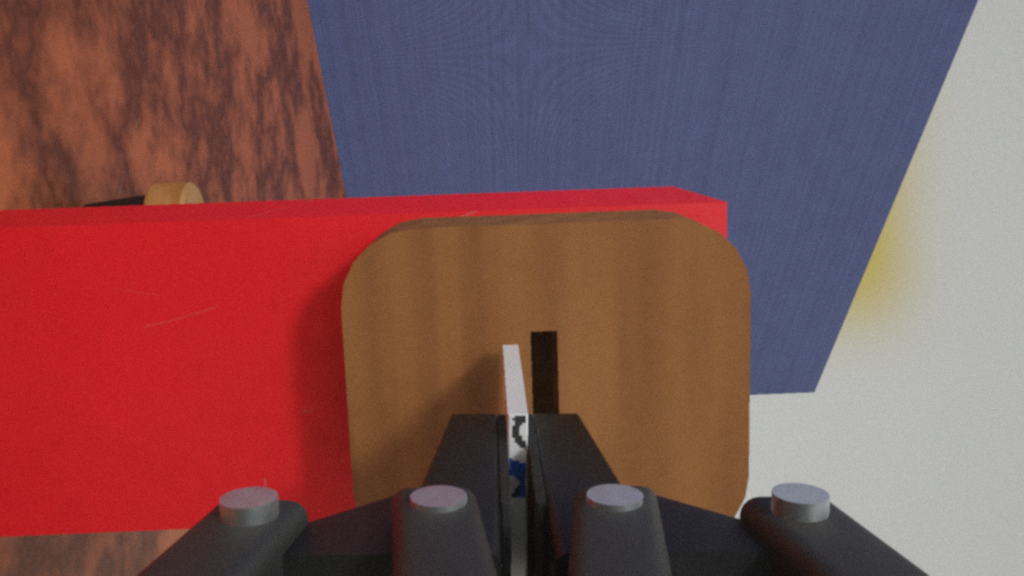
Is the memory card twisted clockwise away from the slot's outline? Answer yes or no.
Yes

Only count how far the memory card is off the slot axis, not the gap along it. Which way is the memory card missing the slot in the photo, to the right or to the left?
It's missing it to the left.

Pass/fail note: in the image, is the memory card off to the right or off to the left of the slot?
Off to the left

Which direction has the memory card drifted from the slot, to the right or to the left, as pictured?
It has drifted to the left.
